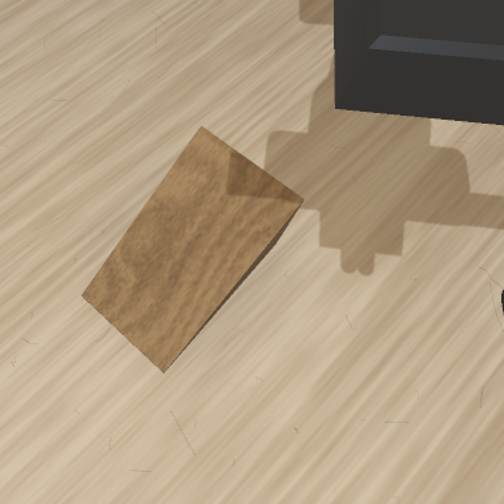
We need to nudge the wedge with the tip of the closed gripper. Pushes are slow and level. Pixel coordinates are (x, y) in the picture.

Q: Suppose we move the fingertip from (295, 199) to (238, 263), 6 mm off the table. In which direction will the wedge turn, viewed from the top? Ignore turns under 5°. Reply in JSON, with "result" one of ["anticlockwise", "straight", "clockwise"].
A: {"result": "clockwise"}
